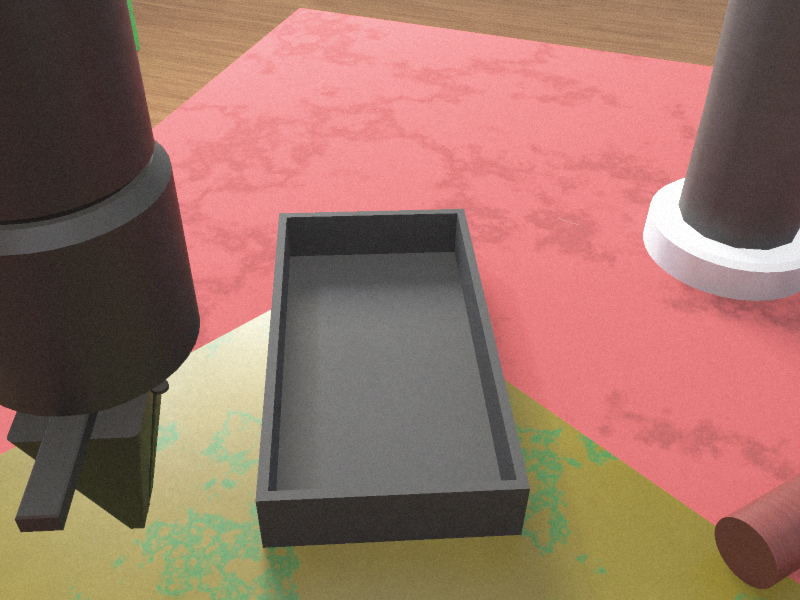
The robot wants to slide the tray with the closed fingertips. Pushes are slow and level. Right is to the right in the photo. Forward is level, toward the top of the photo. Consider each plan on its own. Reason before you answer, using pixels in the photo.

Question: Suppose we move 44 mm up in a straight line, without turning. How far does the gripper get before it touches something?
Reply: Path of the gripper's tip: (142, 509) to (116, 423)
Height above the table: 20 mm to 64 mm
Nothing is in the way.
Answer: All the way

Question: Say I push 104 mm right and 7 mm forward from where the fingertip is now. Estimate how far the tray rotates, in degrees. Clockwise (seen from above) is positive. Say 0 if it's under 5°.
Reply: Center of mass: (381, 357)
Path: (142, 509) to (440, 495)
Looking along the push, its line passes 83 mm right of the center of mass.
Pushing on the right turns it counterclockwise.
Answer: -30

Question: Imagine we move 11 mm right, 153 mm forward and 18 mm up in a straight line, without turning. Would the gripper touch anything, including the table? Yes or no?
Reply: Path of the gripper's tip: (142, 509) to (236, 218)
Height above the table: 20 mm to 37 mm
Nothing is in the way.
Answer: No

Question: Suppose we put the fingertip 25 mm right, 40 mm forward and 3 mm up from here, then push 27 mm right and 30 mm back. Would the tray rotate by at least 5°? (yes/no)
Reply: Center of mass: (381, 357)
Path: (232, 417) to (294, 482)
Looking along the push, its line passes 74 mm right of the center of mass.
Pushing on the right turns it counterclockwise.
Answer: yes

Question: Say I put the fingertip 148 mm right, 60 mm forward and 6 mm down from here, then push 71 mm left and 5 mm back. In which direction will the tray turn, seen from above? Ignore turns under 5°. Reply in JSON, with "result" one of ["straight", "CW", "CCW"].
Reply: Center of mass: (381, 357)
Path: (542, 398) to (367, 405)
Looking along the push, its line passes 34 mm left of the center of mass.
Pushing on the left turns it clockwise.
Answer: {"result": "CW"}
